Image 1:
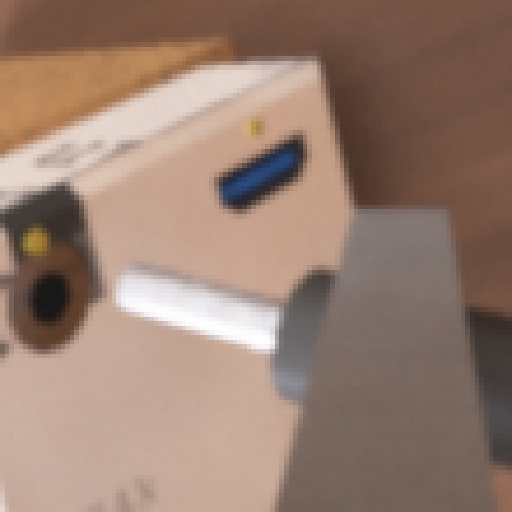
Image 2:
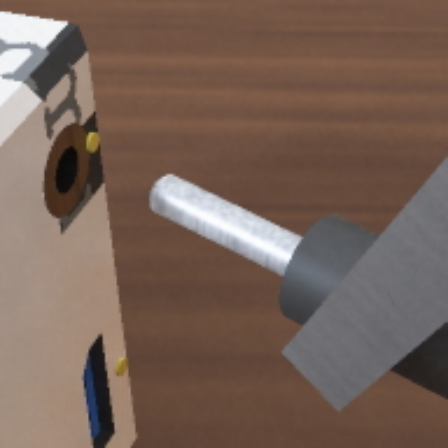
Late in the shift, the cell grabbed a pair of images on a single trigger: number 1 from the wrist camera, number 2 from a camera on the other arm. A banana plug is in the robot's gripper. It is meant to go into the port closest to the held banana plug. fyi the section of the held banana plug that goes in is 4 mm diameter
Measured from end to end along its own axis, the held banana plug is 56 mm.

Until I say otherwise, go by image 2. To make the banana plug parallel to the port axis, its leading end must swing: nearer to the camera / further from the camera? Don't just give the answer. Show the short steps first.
If it were straight, the banana plug would be seen about 67° from end-on
It's seen about 60° from end-on
Its back end leans 67 - 60 = 7° nearer to the camera, so its leading end points further from the camera
=> Nearer

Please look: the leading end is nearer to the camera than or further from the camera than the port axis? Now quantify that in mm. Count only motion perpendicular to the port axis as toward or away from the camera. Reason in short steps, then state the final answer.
Image 2: leading end at (158, 190), port at (66, 170)
Image 1: leading end at (128, 283), port at (49, 297)
Let g be the gap along the axis, d the offset away from image 2's camera, and s the offset downward in image 2
s ≈ 0.3 mm
In image 2 it looks 8.9 mm out along the axis: 0.9 g + 0.43 d = 8.9
In image 1 it looks -1.5 mm across the axis (down is positive): -0.98 d + 0.21 s = -1.5
Solving: g = 9.1 mm, d = 1.6 mm
=> Further, 1.6 mm

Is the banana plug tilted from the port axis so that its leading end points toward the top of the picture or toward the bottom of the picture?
Up

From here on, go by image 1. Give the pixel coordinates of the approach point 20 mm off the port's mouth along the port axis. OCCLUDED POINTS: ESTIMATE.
(214, 306)

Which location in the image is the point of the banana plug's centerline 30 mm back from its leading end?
(441, 371)

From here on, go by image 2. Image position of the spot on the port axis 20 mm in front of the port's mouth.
(259, 207)

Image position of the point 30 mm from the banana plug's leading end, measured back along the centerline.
(423, 321)

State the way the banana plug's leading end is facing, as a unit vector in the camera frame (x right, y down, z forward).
[-0.84, -0.37, 0.40]

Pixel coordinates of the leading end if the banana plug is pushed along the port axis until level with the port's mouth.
(73, 174)

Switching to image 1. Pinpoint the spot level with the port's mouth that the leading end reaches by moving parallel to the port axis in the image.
(57, 280)
